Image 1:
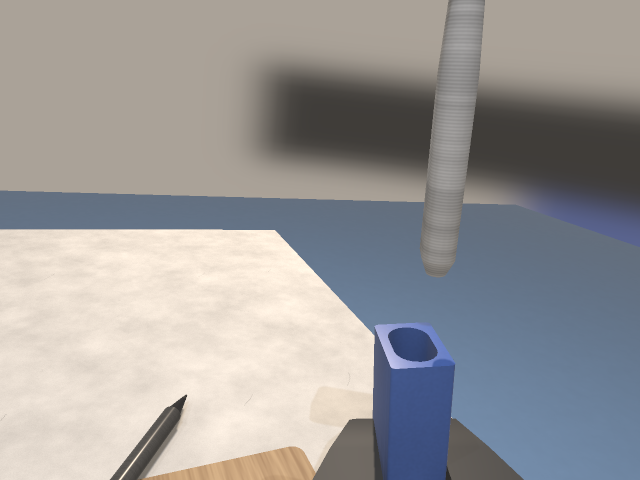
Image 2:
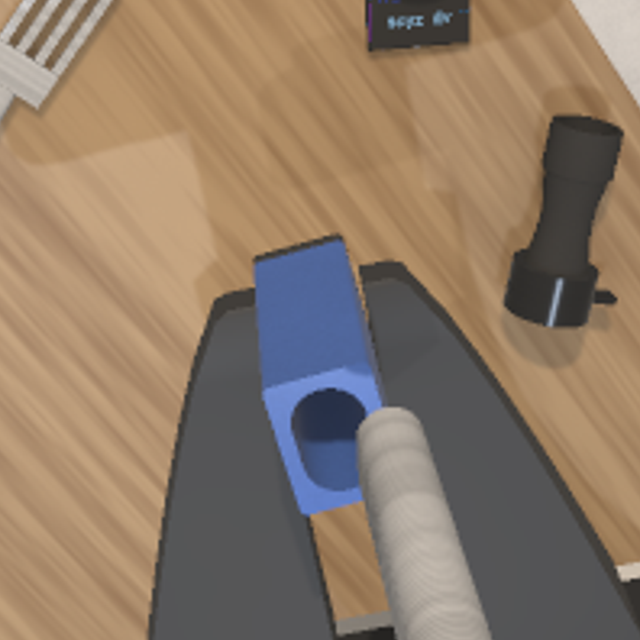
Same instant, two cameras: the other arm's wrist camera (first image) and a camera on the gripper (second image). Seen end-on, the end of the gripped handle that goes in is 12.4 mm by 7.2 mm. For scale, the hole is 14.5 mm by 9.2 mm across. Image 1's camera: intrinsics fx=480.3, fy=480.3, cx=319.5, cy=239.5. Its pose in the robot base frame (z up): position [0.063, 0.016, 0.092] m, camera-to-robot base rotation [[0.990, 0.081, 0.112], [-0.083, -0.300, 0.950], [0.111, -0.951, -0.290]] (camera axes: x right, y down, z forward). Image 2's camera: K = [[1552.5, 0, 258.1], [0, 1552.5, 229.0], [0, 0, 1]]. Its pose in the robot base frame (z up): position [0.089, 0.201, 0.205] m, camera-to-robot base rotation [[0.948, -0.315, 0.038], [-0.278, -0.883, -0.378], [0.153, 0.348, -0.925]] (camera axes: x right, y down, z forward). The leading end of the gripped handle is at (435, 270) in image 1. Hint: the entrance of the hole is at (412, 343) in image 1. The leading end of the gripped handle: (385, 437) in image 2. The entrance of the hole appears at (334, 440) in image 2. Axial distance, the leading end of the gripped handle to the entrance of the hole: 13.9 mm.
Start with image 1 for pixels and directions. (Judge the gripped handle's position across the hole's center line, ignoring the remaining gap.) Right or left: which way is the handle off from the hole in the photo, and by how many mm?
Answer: Right, 4.0 mm
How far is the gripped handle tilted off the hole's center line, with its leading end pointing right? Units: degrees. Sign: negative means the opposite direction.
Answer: -3
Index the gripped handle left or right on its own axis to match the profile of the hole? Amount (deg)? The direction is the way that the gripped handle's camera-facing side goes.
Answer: 12° right
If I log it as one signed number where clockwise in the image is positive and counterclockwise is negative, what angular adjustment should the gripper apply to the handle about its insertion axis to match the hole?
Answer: -12°
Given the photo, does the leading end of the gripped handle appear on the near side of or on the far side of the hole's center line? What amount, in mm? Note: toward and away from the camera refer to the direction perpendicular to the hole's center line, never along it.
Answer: 8.7 mm to the far side
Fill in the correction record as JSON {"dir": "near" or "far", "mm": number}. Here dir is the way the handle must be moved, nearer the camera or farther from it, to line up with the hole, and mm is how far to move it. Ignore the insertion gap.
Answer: {"dir": "near", "mm": 8.7}
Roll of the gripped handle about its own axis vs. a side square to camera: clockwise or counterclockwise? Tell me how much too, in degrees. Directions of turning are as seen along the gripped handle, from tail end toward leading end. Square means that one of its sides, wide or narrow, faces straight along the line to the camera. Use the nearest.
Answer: 8° counterclockwise
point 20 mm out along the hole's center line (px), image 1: (416, 256)
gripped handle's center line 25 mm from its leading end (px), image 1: (447, 158)
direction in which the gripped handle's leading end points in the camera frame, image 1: [-0.02, 0.94, 0.34]
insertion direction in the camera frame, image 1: [0.01, 0.95, 0.31]
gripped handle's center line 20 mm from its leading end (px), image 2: (416, 546)
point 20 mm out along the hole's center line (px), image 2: (349, 535)
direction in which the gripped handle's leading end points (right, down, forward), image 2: [-0.08, -0.42, 0.91]
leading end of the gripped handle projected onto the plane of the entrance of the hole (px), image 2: (372, 376)
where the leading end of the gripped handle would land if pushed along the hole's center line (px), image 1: (431, 326)
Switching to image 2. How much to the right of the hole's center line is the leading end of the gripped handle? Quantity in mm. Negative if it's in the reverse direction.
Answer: 5.7
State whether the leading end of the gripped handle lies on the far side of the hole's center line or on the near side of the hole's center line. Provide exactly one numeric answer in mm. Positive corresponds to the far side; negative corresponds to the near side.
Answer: -7.7
